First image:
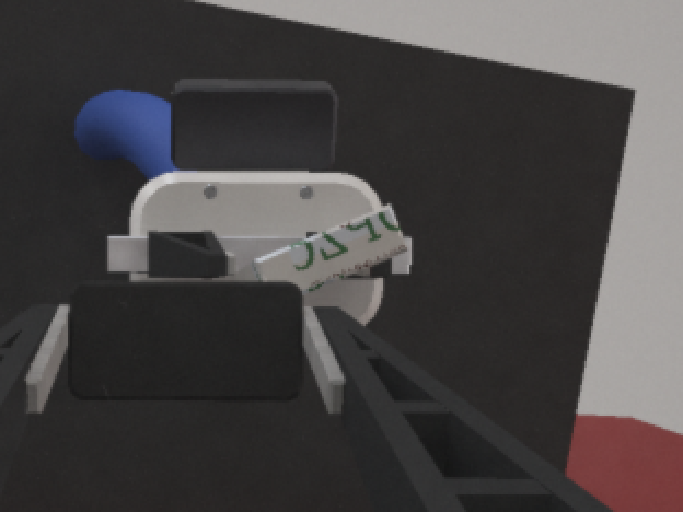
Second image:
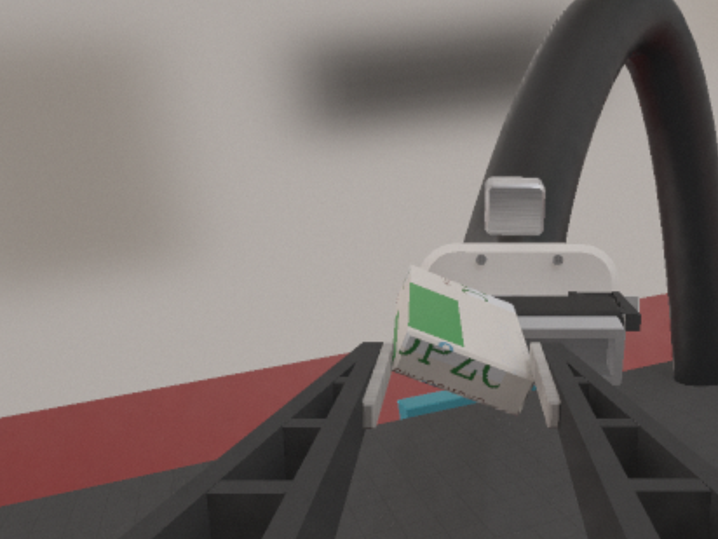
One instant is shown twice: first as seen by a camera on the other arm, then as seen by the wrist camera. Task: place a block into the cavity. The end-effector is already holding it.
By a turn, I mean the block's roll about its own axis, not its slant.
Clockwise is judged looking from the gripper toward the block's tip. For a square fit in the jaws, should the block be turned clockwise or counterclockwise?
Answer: counterclockwise
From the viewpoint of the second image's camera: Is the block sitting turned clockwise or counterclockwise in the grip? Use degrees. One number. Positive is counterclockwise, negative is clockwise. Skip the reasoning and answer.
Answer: -23
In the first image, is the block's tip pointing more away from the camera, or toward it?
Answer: toward
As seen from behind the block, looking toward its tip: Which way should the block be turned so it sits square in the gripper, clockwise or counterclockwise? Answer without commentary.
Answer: counterclockwise
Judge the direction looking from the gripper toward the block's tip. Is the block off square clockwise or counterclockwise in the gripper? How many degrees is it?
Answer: clockwise, 23°
